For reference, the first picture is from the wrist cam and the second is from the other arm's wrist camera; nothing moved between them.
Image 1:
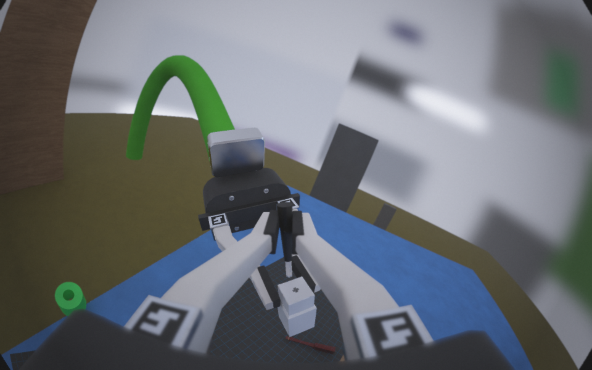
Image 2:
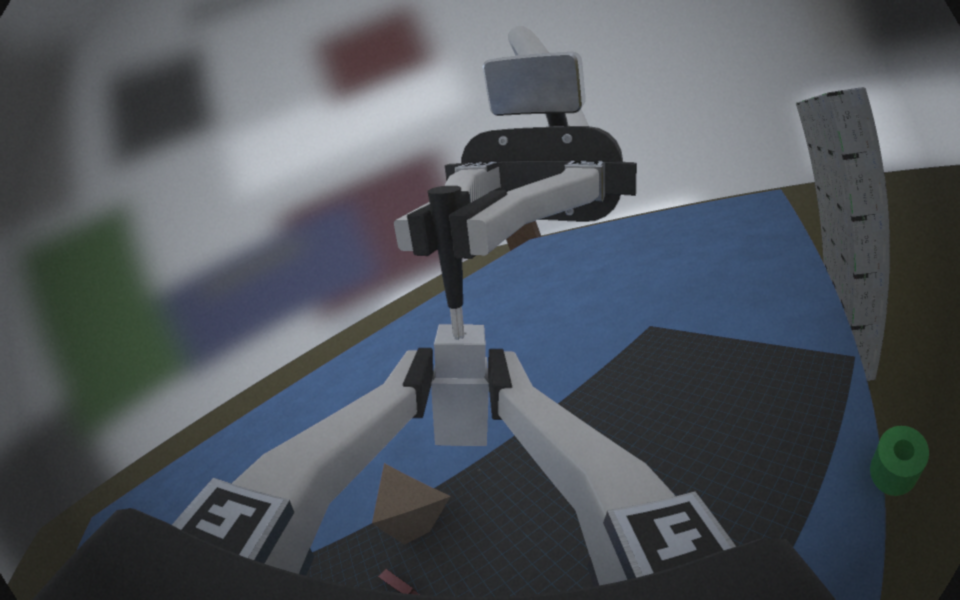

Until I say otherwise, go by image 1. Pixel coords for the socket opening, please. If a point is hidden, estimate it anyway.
[295, 289]

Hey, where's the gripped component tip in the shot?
[289, 275]

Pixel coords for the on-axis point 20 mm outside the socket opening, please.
[295, 269]

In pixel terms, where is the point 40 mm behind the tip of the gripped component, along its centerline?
[285, 218]

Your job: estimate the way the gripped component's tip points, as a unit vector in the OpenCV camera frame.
[0.04, 0.98, 0.19]

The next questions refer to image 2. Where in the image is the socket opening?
[460, 333]

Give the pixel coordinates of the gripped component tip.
[458, 336]

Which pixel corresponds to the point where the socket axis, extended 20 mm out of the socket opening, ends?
[460, 279]

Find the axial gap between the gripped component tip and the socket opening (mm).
3 mm

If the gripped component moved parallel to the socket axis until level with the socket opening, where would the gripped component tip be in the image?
[459, 345]

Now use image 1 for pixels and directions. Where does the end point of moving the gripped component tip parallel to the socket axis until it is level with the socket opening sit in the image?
[289, 278]

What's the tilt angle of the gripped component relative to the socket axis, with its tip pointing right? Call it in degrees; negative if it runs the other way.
+1

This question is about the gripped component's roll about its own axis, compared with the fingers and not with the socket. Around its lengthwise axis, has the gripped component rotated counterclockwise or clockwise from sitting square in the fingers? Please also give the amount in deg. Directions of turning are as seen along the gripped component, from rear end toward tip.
Hard to tell from this view: probably between 9 degrees clockwise and 33 degrees counterclockwise. A closer look or another angle would help.

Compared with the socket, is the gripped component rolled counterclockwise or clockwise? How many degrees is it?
Can't tell exactly from this view: probably between 43 degrees clockwise and 1 degree clockwise. I'd look again from closer, or from another side.

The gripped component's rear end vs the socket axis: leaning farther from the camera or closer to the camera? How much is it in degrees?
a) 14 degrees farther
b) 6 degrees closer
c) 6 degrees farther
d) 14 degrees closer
a

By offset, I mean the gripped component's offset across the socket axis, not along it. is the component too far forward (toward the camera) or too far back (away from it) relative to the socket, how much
too far back, 9 mm

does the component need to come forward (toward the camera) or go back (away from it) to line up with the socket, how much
forward, 9 mm
